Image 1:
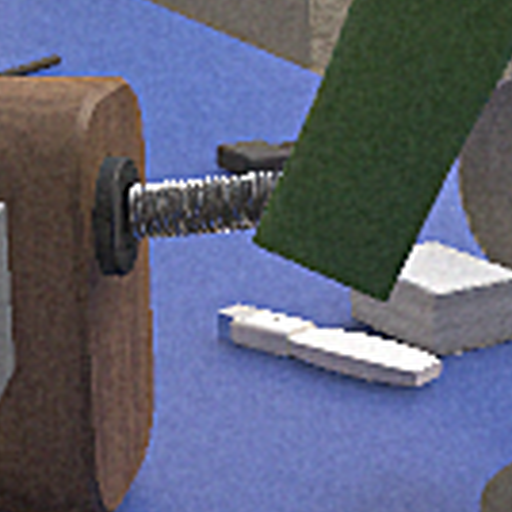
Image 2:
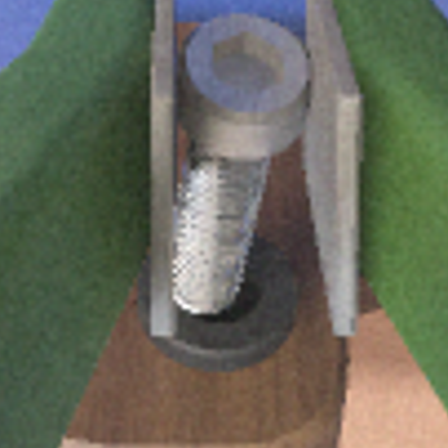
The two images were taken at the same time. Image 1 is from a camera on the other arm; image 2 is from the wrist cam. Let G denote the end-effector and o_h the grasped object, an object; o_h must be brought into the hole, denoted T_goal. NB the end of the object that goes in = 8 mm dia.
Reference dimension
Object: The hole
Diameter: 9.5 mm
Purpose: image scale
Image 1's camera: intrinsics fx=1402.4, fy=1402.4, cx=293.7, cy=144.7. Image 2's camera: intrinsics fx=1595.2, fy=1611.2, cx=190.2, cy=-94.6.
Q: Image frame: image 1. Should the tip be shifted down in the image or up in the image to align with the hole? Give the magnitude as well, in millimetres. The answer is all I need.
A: 0 mm

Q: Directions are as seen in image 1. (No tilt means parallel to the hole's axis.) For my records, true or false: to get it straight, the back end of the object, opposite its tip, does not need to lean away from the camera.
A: False

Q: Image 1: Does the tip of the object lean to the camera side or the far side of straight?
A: It leans to the far side, by 6°.

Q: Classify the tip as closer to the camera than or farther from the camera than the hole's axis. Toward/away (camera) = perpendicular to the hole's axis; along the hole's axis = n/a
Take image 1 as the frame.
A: Farther

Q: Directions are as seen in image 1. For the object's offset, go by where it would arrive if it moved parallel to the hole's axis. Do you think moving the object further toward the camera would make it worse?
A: No

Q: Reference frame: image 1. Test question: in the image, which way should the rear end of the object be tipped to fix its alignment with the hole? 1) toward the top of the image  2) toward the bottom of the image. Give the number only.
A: 2

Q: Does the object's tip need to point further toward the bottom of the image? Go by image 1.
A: No
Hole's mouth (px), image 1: (128, 215)
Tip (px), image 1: (136, 212)
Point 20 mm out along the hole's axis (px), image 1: (269, 217)
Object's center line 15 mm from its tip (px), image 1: (237, 203)
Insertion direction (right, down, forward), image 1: [-0.99, -0.01, 0.14]
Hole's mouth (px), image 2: (217, 285)
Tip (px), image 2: (201, 280)
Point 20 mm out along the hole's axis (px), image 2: (225, 151)
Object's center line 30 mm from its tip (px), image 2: (239, 103)
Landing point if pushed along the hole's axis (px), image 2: (201, 285)
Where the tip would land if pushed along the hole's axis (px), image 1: (131, 212)

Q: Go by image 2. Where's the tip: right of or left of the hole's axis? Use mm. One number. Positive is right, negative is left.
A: -2
